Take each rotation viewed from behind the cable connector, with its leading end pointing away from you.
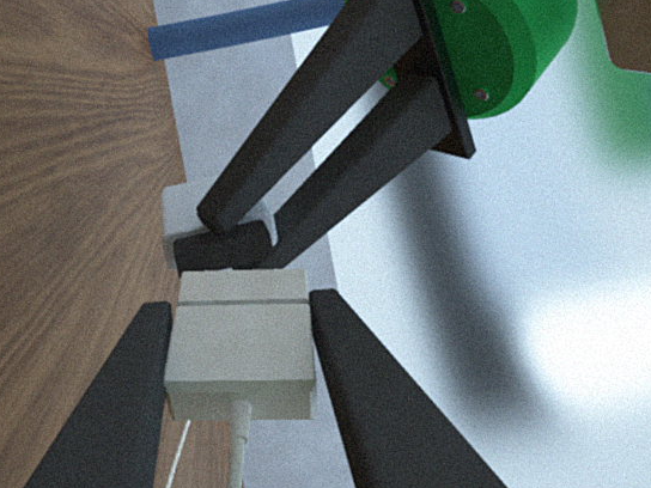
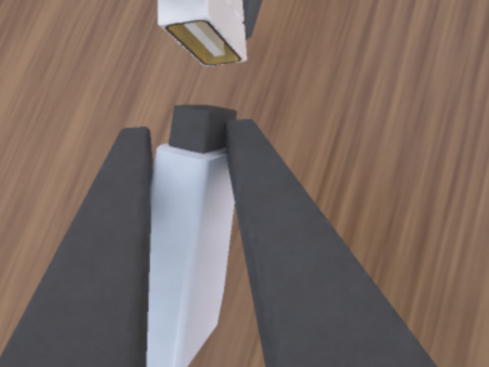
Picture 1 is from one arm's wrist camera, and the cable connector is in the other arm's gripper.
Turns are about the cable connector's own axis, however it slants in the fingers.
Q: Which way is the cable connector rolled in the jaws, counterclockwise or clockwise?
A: Counterclockwise

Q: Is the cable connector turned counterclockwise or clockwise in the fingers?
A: Counterclockwise
